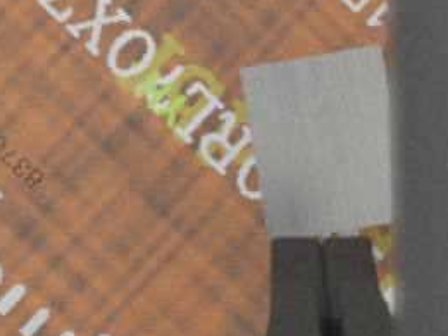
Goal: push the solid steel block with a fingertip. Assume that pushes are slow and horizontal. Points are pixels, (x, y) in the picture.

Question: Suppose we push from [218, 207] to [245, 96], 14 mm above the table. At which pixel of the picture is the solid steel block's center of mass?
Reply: [322, 142]

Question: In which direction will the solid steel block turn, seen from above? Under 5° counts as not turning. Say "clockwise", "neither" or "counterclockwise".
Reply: clockwise
